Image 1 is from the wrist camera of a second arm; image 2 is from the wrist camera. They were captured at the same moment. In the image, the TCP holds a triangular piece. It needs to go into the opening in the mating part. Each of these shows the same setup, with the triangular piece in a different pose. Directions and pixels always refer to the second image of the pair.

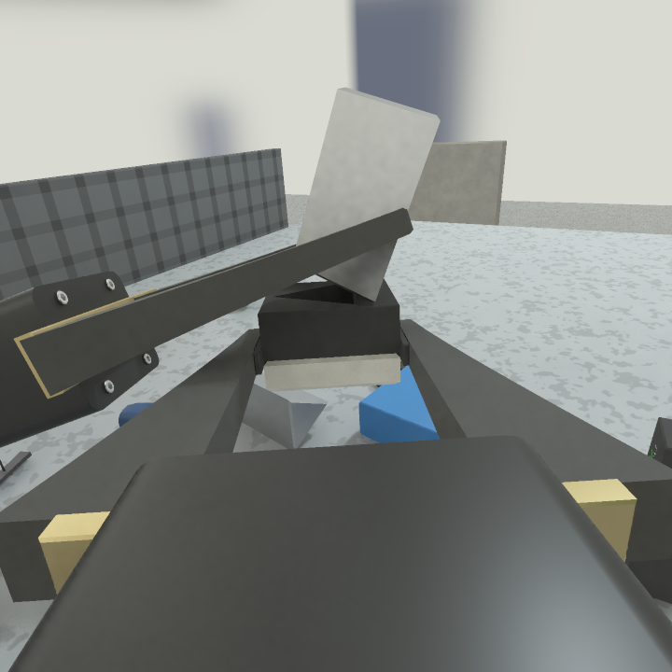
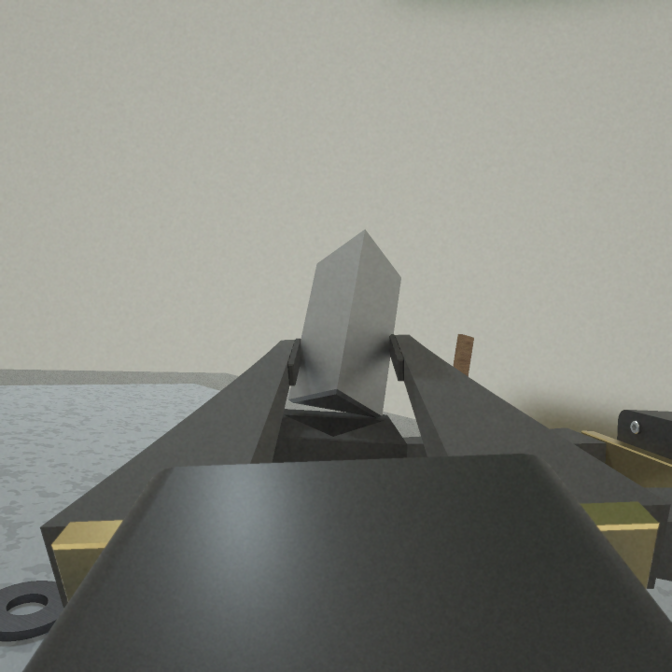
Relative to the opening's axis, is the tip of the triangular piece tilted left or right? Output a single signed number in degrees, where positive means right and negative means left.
-7

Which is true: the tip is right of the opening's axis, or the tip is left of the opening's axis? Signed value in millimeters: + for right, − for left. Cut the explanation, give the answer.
0.1

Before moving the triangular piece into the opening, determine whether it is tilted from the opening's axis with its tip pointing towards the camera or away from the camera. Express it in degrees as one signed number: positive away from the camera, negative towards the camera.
-20

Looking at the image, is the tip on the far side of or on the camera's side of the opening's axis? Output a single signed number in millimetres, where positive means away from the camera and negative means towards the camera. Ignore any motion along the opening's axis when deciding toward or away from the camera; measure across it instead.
6.7
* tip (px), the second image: (334, 405)
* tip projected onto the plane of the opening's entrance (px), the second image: (334, 419)
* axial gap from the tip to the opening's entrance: 5.1 mm

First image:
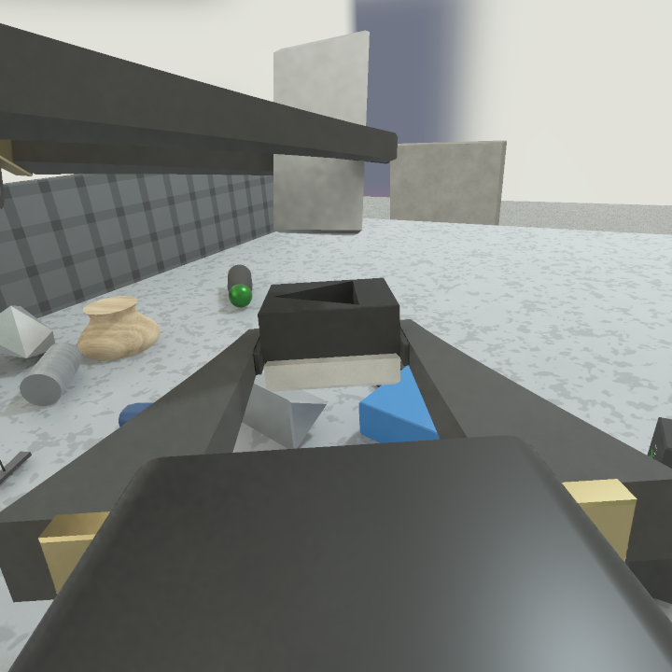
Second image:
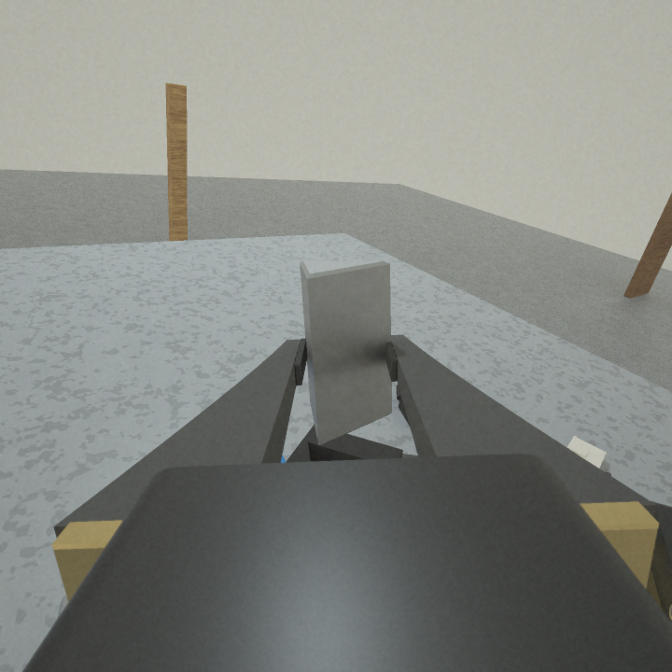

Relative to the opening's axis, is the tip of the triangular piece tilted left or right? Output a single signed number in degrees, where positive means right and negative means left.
6

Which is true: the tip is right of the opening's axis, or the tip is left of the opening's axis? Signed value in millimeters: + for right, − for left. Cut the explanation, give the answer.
-0.3

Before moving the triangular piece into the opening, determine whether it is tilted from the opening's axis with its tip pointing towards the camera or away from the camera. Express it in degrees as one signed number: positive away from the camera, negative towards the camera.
-7

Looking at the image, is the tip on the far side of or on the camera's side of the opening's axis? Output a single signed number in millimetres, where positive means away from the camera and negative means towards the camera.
2.4
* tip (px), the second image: (340, 421)
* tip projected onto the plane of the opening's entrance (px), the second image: (337, 465)
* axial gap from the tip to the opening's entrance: 22.4 mm

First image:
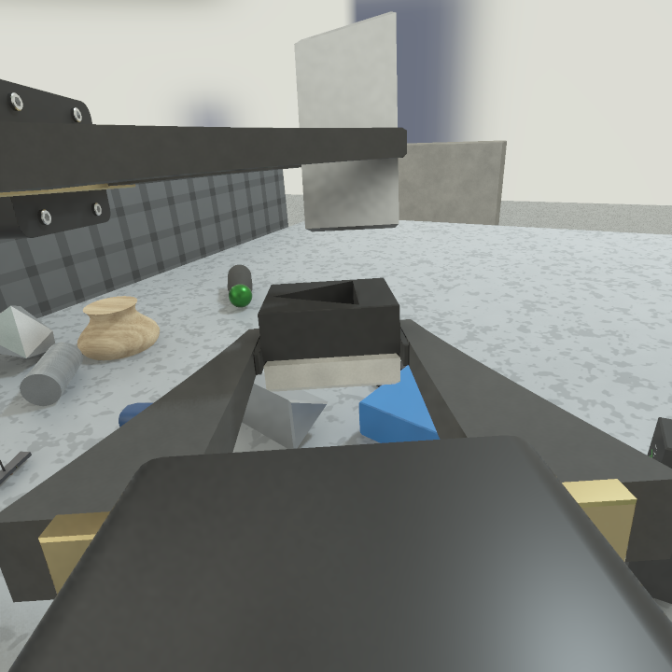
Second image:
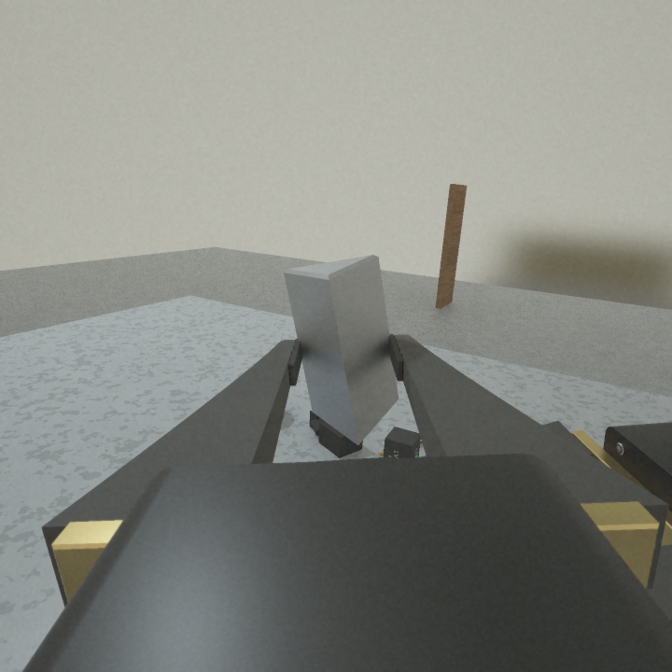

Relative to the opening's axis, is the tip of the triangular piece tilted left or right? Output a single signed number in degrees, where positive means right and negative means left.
7

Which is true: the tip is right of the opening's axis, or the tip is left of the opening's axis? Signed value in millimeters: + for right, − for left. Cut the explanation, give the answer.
4.1

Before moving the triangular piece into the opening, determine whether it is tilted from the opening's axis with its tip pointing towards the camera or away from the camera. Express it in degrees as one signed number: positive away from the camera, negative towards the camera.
0

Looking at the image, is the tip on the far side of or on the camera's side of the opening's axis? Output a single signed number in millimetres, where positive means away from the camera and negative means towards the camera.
14.5
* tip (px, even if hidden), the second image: (356, 420)
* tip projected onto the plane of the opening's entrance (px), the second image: (358, 472)
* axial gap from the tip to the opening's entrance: 24.1 mm

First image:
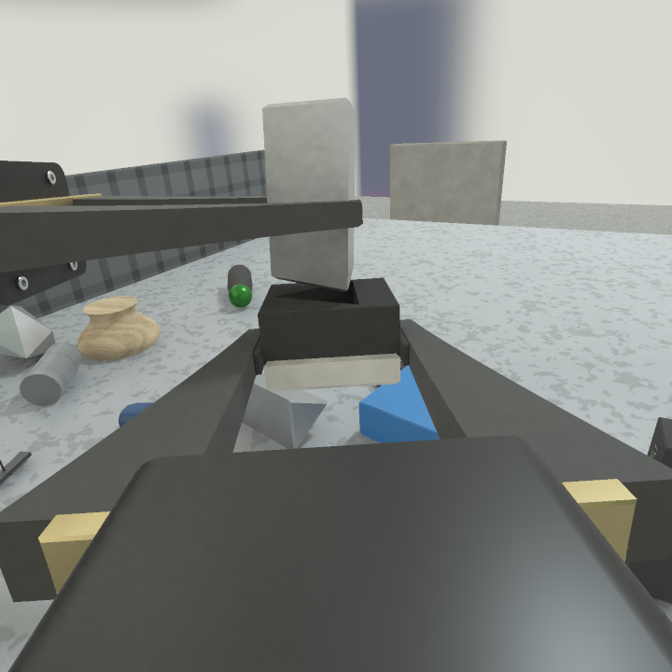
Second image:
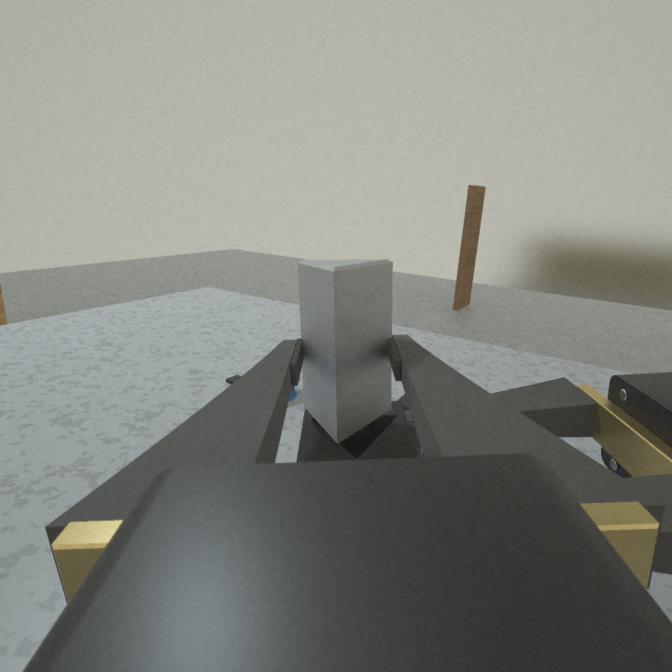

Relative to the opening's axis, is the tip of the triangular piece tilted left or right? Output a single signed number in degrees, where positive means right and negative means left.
-2

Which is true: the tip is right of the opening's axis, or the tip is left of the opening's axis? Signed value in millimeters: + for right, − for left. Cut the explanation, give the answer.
-4.2

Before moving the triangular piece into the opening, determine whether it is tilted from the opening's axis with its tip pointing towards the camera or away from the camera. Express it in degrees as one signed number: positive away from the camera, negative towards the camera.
-3

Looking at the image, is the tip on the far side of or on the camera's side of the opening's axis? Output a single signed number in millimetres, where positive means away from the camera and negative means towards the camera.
-1.2
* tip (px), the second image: (344, 421)
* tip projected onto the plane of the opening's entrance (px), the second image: (344, 431)
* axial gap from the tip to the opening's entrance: 4.4 mm

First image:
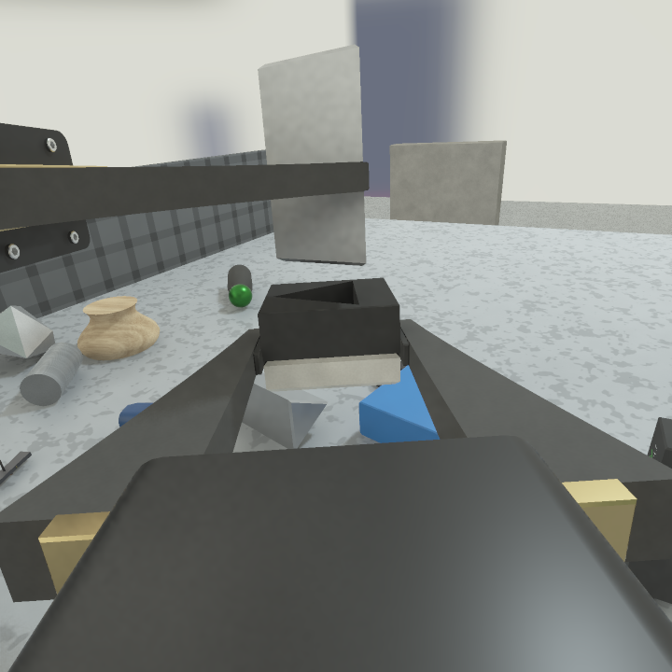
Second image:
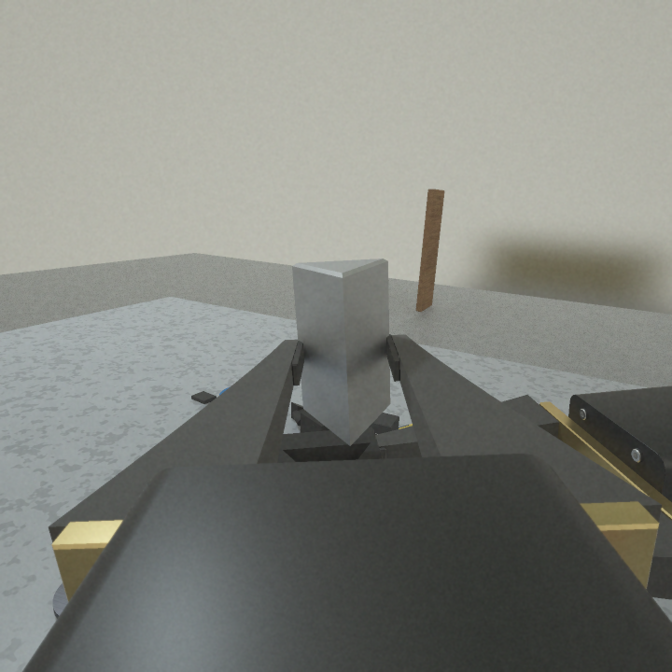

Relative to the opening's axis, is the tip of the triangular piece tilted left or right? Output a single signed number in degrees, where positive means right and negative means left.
0

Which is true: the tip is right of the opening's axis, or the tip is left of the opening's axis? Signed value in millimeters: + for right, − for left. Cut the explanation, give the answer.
8.7

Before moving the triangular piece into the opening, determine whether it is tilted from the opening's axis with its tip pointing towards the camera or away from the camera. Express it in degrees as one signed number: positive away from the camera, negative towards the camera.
0

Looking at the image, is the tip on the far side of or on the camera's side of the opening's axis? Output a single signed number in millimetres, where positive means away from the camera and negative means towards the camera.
3.8
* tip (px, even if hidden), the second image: (347, 420)
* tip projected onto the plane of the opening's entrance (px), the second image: (349, 454)
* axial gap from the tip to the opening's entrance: 15.0 mm

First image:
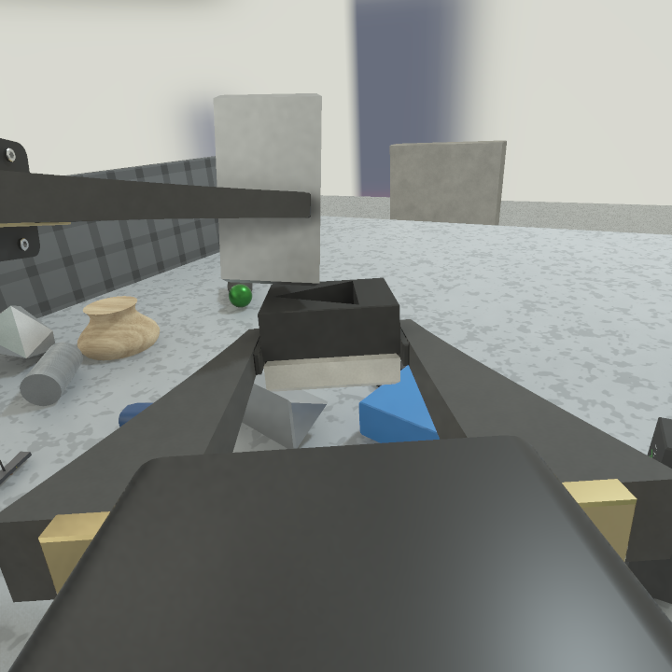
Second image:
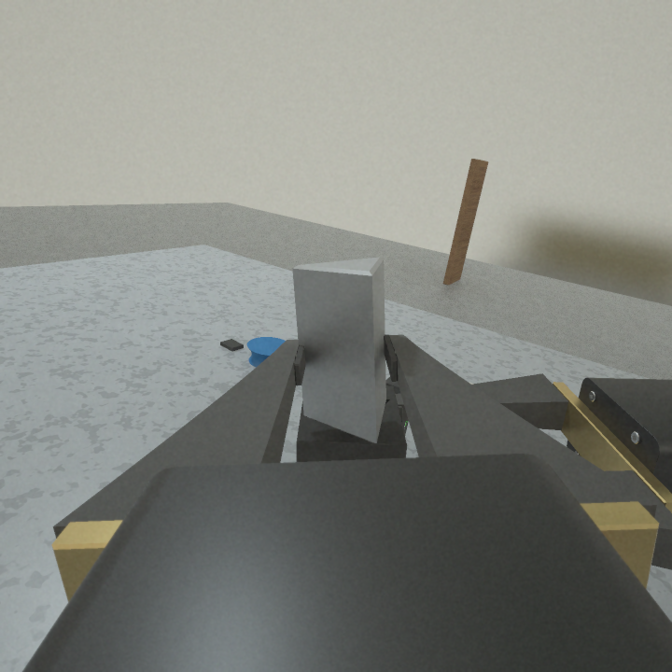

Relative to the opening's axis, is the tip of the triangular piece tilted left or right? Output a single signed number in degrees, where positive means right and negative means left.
5

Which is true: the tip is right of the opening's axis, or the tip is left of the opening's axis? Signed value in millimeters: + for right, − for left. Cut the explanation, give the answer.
2.3

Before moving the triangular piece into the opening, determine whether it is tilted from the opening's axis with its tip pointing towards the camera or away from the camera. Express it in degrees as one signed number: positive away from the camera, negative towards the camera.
-4

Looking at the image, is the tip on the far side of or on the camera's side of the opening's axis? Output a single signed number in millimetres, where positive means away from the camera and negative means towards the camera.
-18.6
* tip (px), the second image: (355, 420)
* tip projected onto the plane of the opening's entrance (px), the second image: (354, 434)
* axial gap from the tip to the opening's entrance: 6.5 mm
